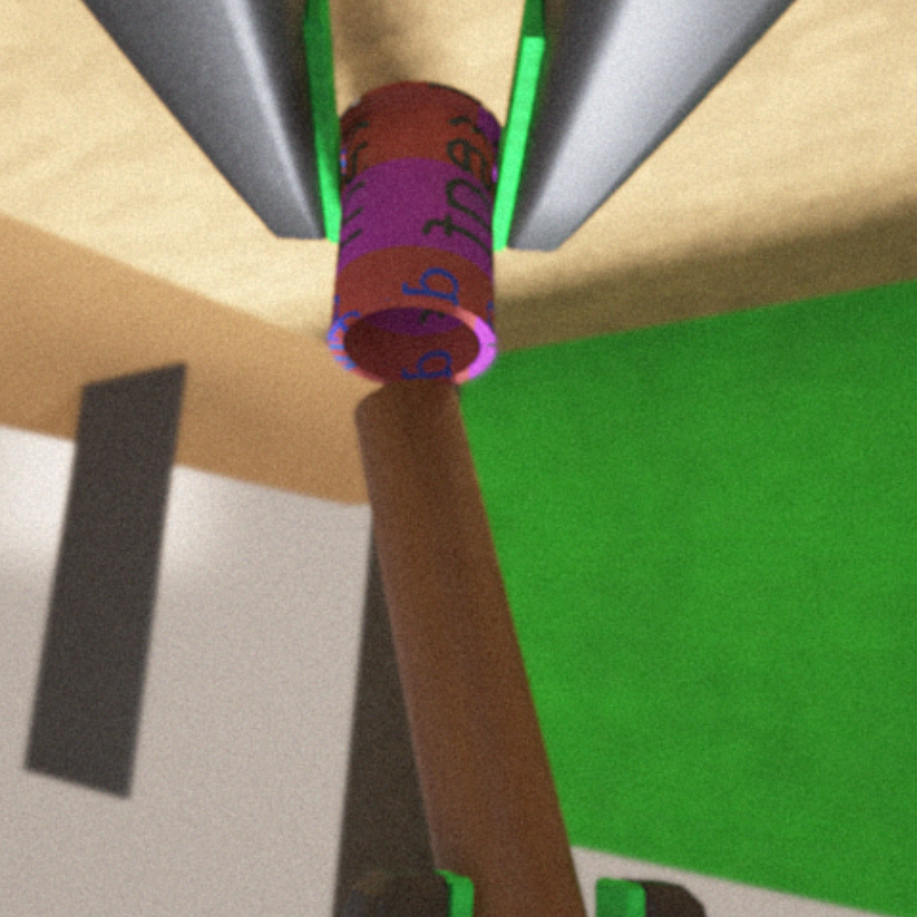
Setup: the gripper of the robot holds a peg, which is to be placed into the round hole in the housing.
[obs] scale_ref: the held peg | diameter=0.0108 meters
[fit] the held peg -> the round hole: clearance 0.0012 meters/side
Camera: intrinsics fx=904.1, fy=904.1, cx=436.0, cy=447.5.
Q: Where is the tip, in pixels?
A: (405, 408)
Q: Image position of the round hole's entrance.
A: (411, 347)
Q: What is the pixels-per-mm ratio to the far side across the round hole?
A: 5.7
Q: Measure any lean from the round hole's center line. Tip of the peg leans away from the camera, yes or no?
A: Yes
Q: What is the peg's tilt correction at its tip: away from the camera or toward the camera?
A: The tip needs 3° toward the camera.
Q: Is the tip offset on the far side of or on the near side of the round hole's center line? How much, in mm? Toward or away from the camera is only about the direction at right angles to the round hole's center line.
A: far side, 8.0 mm
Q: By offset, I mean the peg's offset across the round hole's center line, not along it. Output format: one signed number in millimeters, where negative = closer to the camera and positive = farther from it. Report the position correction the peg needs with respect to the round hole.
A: -8.0
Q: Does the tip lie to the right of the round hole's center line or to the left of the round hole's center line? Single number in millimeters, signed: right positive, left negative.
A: -0.4
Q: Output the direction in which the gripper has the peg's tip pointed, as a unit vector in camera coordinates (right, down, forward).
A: [-0.20, -0.86, 0.47]
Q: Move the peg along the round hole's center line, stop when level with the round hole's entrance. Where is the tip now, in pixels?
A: (406, 388)
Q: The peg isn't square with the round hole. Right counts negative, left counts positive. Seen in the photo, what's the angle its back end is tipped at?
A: -13°
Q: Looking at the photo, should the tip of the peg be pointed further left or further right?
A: It should be pointed further right.
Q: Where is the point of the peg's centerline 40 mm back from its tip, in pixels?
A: (496, 822)
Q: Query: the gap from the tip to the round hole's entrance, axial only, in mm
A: 2.4 mm
